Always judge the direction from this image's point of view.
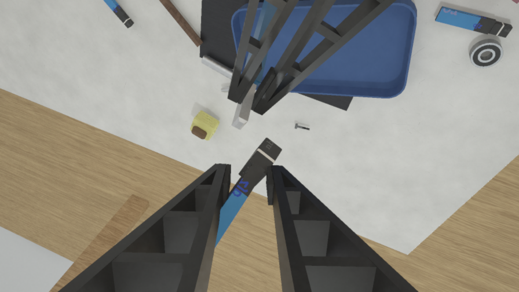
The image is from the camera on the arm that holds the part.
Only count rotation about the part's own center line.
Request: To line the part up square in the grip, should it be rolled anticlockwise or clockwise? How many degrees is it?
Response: Anticlockwise, 26 deg
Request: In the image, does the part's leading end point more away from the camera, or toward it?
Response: Away
